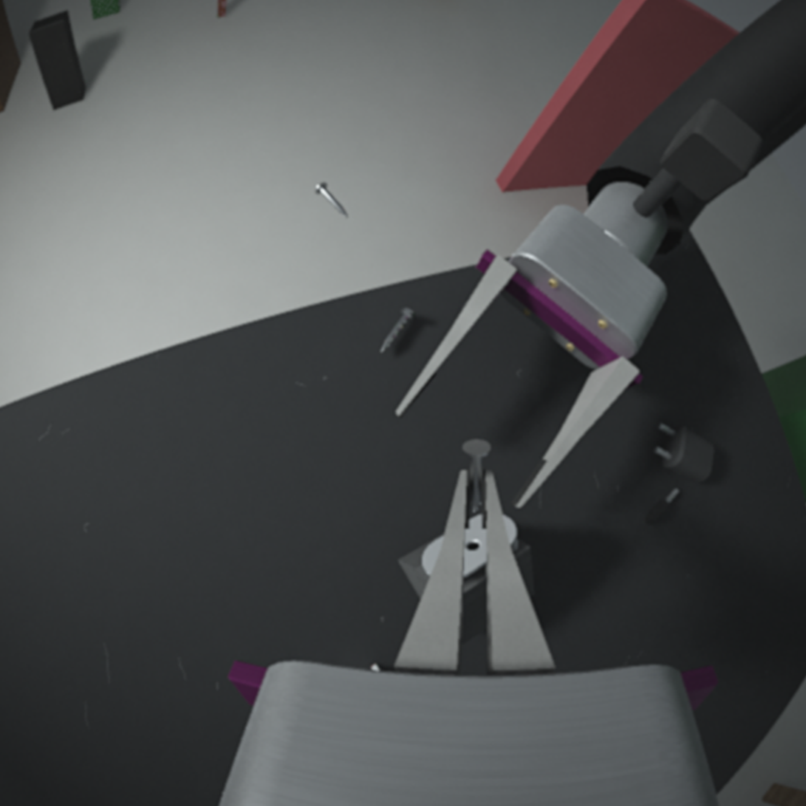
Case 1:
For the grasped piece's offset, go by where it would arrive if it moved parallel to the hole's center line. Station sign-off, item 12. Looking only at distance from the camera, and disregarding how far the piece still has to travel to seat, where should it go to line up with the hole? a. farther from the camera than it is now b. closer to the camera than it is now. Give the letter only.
a
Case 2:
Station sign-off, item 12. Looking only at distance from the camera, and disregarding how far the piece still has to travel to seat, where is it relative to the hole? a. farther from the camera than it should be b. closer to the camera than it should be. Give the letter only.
b
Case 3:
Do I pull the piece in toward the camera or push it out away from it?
Push it out away from the camera, 6 mm.
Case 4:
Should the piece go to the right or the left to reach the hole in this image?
The left
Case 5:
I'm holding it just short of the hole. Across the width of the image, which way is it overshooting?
To the right.
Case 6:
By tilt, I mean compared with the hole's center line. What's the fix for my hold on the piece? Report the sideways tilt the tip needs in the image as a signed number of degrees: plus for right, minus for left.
9.3°
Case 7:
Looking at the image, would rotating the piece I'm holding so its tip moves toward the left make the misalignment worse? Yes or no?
Yes
